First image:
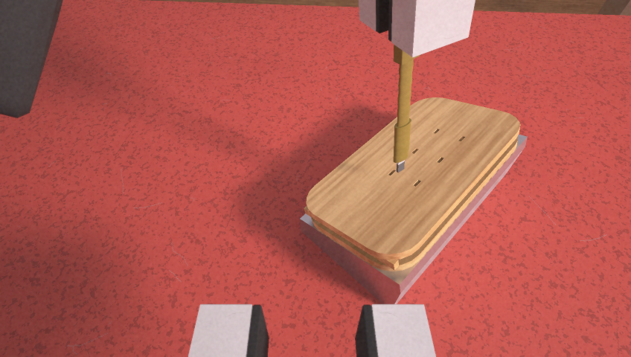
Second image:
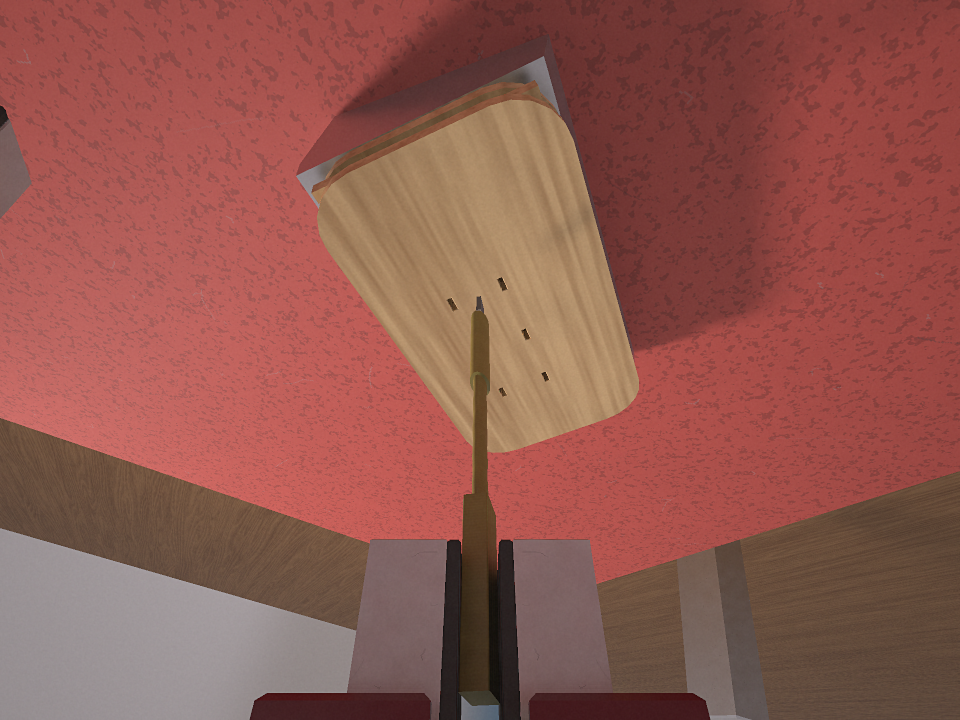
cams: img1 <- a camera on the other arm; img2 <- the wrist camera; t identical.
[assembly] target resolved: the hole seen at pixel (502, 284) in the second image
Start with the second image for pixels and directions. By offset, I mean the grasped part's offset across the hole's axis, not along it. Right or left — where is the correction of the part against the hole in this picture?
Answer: Right

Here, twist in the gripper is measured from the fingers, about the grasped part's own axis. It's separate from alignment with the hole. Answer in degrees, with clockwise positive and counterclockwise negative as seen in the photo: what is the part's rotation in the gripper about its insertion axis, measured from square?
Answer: -11°

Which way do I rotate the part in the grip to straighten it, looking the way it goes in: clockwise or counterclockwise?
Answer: clockwise

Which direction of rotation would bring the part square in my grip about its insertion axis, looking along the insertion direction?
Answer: Clockwise

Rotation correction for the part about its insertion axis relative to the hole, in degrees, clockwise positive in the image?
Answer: -11

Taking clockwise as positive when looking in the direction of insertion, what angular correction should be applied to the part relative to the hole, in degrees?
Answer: -11°

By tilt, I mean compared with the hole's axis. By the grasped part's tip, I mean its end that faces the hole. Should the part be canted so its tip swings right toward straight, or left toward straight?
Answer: Left

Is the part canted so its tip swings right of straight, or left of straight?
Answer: Right

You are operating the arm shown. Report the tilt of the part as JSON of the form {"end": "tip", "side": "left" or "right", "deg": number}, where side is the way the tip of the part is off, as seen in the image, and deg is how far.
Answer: {"end": "tip", "side": "right", "deg": 7}
